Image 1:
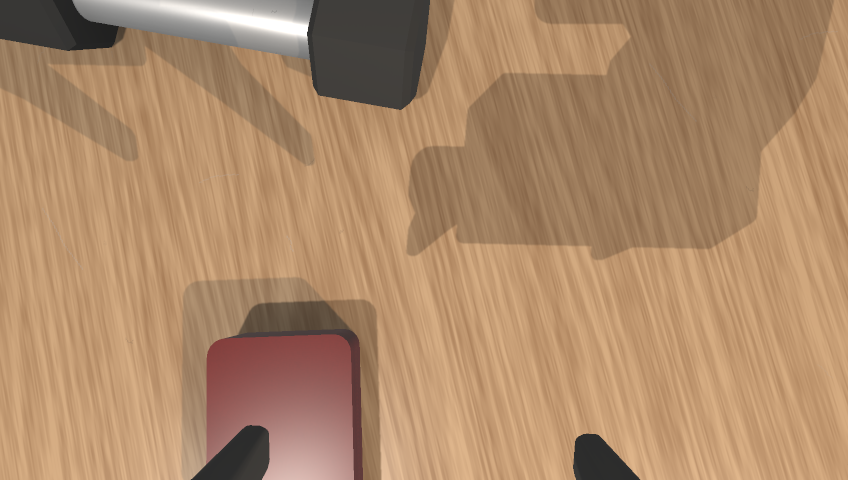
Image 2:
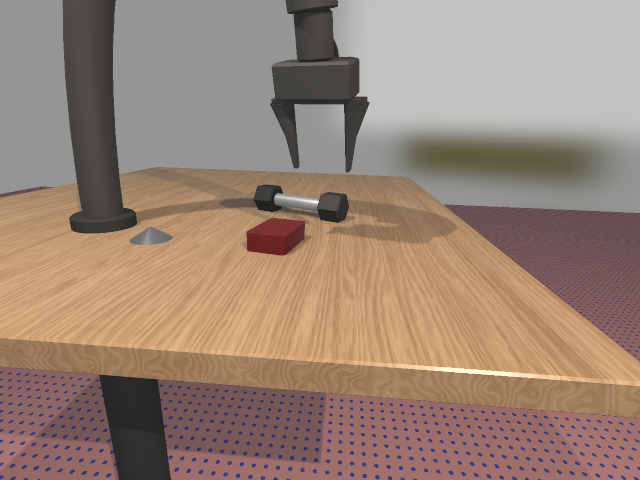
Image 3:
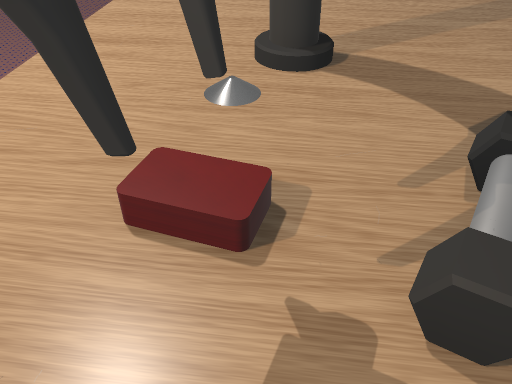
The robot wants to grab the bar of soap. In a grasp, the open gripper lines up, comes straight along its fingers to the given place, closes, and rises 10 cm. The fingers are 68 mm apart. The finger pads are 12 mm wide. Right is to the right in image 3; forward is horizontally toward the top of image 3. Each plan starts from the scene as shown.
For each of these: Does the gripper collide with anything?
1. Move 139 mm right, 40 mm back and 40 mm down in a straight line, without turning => No.
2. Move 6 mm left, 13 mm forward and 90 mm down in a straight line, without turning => Yes.
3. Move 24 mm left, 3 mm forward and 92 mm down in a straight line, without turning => Yes.
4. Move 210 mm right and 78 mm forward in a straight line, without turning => No.
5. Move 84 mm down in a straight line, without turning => Yes.
